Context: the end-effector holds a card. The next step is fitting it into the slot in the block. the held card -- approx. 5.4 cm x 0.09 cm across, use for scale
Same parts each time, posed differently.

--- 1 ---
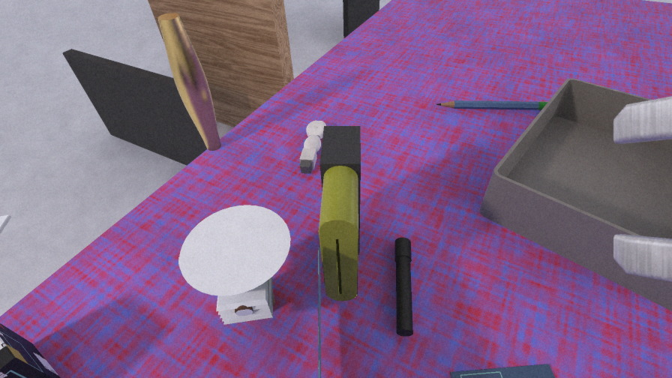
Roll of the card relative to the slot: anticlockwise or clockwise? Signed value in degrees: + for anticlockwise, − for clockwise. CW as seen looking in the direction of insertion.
-4
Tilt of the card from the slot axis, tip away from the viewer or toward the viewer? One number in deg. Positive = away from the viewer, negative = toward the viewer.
0
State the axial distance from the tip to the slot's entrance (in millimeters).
1.4

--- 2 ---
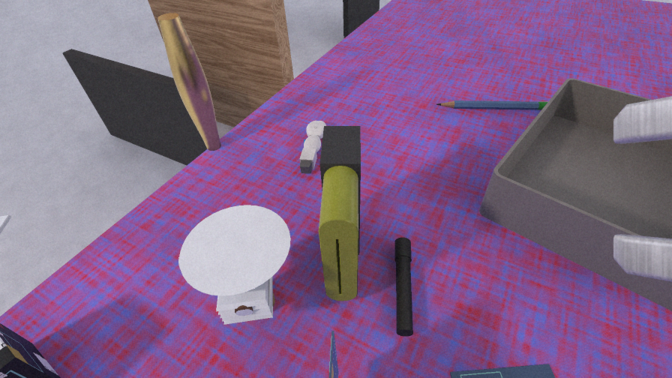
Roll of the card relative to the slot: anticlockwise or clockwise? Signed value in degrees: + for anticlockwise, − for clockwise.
0
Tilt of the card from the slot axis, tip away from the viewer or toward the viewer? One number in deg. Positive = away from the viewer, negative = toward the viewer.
-2
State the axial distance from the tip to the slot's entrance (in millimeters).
44.2

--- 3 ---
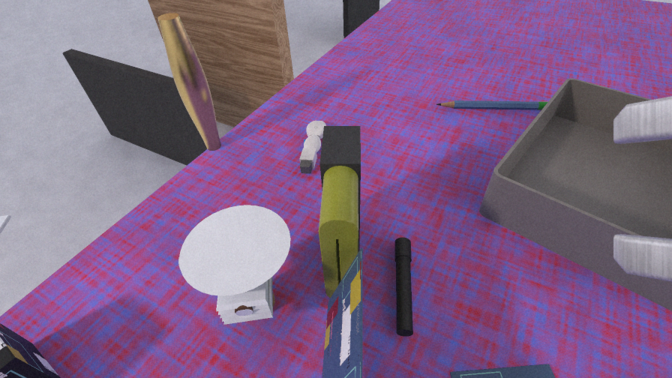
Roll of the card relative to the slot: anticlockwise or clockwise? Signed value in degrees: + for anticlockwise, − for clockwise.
-20
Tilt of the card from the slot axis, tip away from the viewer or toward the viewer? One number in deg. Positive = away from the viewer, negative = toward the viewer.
3
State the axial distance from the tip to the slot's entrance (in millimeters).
3.9

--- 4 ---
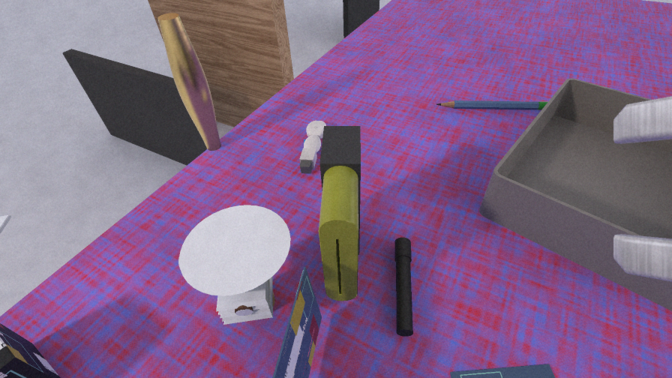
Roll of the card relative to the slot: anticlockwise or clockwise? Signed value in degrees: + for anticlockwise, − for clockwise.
5
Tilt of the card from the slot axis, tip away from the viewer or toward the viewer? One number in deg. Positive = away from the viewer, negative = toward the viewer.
-1
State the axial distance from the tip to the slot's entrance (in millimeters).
10.3
